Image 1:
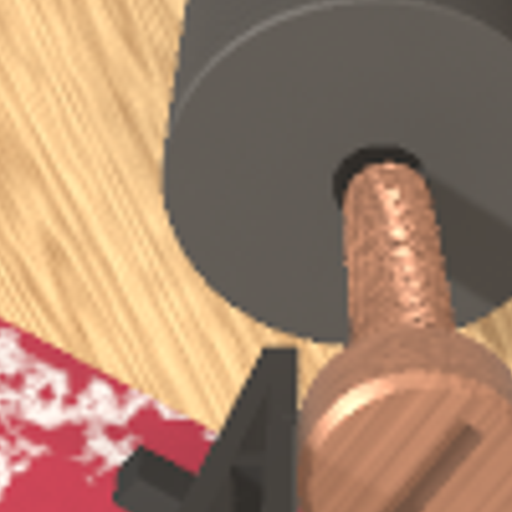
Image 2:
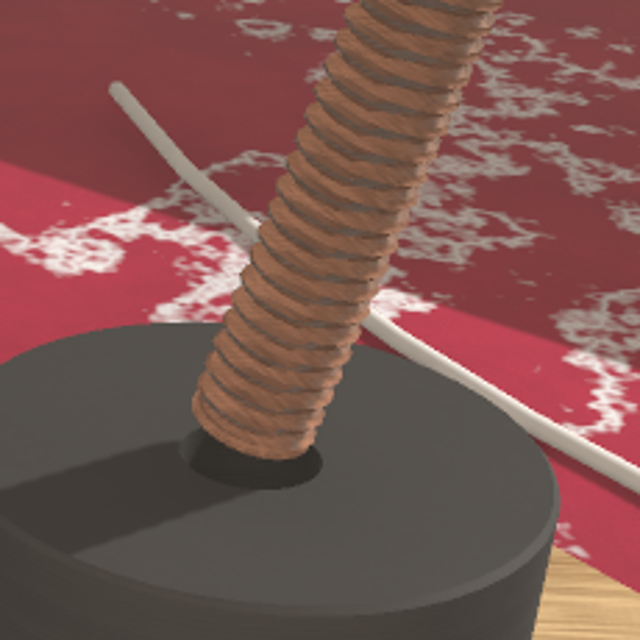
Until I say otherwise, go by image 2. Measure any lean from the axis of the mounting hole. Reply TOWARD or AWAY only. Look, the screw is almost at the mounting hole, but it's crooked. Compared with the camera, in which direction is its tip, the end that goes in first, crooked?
AWAY
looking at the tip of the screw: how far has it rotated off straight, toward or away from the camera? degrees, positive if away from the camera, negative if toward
+2°
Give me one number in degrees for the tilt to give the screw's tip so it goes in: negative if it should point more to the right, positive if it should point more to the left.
-14°
